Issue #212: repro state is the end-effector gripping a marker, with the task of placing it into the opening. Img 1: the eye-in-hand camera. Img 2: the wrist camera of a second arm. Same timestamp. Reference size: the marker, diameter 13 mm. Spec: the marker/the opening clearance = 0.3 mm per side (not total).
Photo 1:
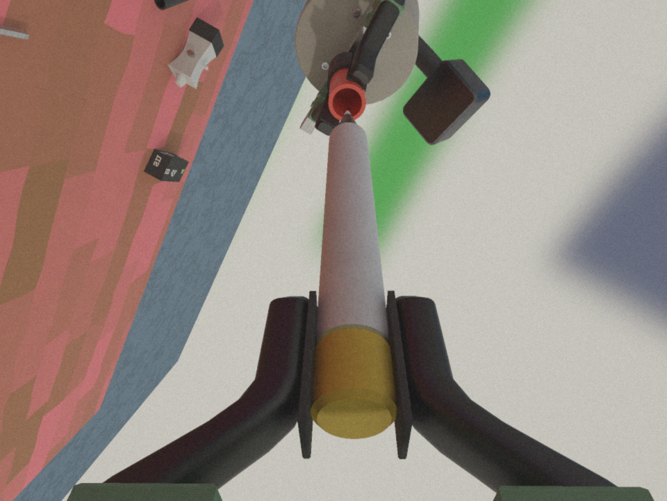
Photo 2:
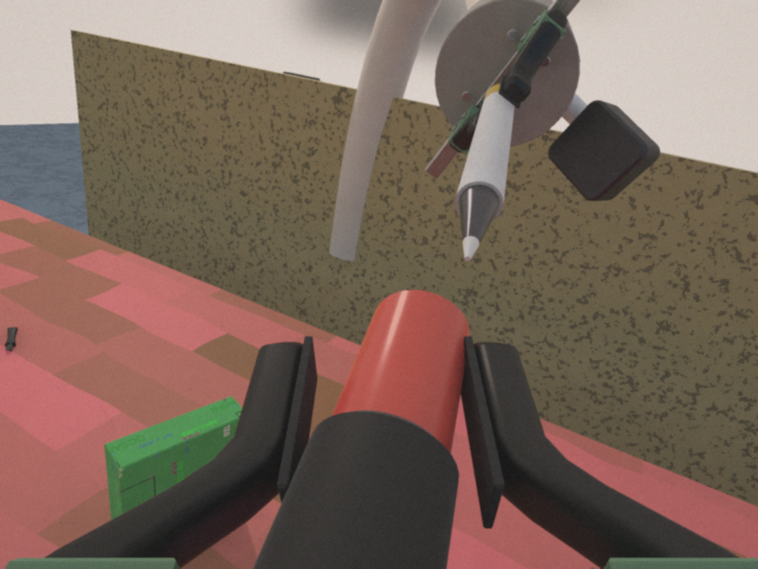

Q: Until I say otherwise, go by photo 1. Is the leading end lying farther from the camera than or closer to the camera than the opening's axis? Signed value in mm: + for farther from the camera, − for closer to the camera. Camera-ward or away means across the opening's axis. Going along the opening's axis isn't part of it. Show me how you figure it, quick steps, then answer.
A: Photo 1: leading end at (347, 112), opening at (347, 103)
Photo 2: leading end at (467, 258), opening at (420, 329)
Let g be the gap along the axis, d the offset away from photo 1's camera, and s the offset to the right in photo 1
s ≈ 0.0 mm
In photo 1 it looks 3.3 mm out along the axis: 0.32 g + 0.95 d = 3.3
In photo 2 it looks 18.2 mm out along the axis: 0.68 g + 0.3 d + 0.67 s = 18.2
Solving: g = 29.6 mm, d = -6.5 mm
=> -6.5

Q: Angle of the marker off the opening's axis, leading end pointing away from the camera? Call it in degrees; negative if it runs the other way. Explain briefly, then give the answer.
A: If it were straight, the marker would be seen about 19° from end-on
It's seen about 20° from end-on
Its back end leans 20 - 19 = 1° farther from the camera, so its leading end points closer to the camera
=> -1
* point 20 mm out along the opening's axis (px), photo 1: (347, 119)
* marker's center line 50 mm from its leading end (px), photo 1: (348, 171)
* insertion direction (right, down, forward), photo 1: [0.01, -0.61, 0.79]
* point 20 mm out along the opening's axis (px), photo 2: (438, 266)
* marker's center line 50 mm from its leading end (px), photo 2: (485, 170)
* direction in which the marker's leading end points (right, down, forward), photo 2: [-0.25, 0.58, -0.78]
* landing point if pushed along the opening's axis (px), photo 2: (449, 349)
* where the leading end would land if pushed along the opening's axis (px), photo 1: (346, 88)
